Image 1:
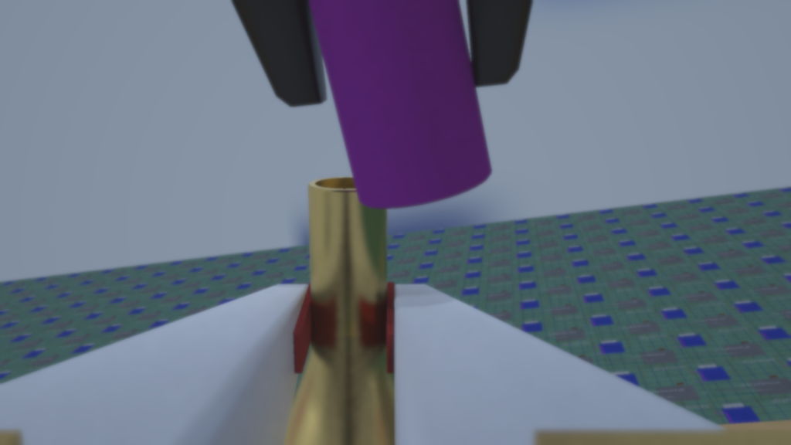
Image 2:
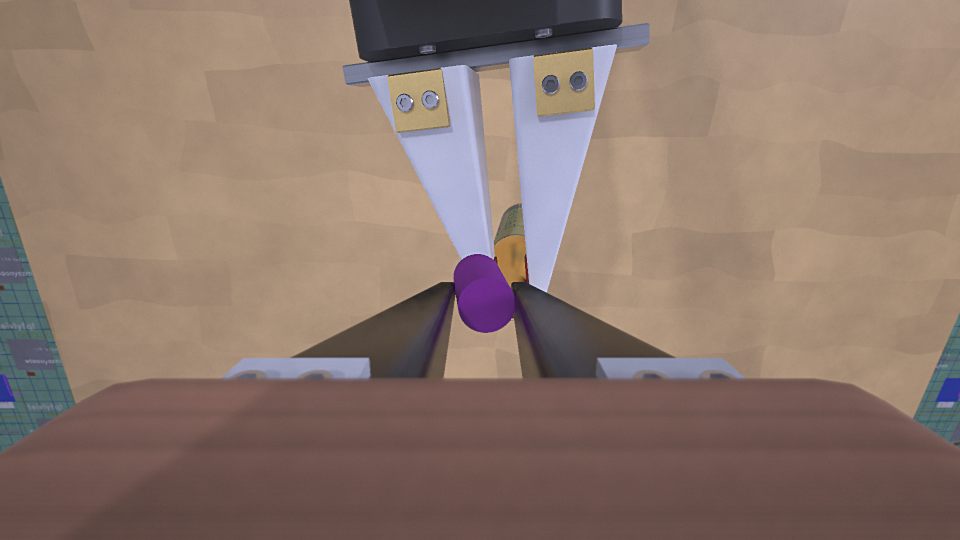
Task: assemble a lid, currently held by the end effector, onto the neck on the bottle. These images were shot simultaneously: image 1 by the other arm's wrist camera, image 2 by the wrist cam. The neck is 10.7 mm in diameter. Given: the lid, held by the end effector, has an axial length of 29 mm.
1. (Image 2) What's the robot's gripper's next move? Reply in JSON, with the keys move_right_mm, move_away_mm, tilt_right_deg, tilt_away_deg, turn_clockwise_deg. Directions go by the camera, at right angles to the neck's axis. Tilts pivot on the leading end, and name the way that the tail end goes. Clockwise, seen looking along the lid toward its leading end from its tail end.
{"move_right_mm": 13.4, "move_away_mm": 8.7, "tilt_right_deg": -11, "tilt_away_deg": 7, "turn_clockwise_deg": 0}
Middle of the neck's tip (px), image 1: (347, 182)
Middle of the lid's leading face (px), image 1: (425, 186)
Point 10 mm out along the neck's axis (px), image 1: (346, 108)
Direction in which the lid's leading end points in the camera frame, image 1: [0.22, 0.93, 0.28]
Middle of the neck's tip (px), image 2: (510, 307)
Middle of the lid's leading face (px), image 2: (477, 276)
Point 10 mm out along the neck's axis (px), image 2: (508, 319)
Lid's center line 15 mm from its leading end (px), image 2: (481, 290)
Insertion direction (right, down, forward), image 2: [0.11, -0.34, 0.93]
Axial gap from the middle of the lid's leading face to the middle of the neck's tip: 0.002 m
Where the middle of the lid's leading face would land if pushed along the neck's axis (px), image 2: (477, 275)
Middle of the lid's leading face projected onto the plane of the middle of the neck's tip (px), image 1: (425, 202)
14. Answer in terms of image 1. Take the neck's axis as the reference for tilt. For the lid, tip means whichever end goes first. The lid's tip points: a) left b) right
b
